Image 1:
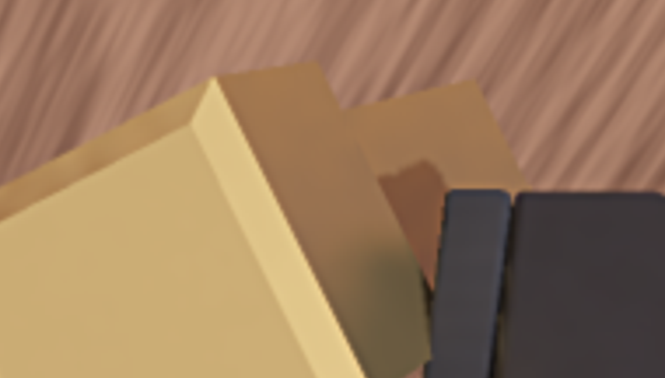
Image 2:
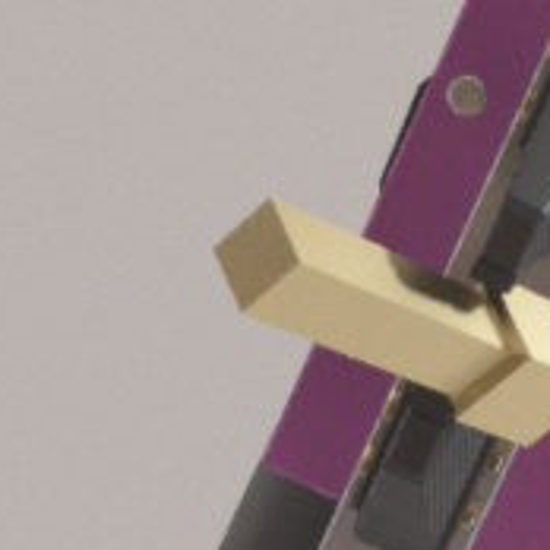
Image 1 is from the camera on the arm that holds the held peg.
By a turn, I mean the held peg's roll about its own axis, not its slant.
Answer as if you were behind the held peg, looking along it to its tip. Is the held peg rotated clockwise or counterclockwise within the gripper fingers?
Counterclockwise
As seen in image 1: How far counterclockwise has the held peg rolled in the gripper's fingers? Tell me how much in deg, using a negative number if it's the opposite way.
27
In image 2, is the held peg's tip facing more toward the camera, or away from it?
Toward
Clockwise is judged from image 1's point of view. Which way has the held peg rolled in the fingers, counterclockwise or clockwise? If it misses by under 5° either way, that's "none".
Counterclockwise
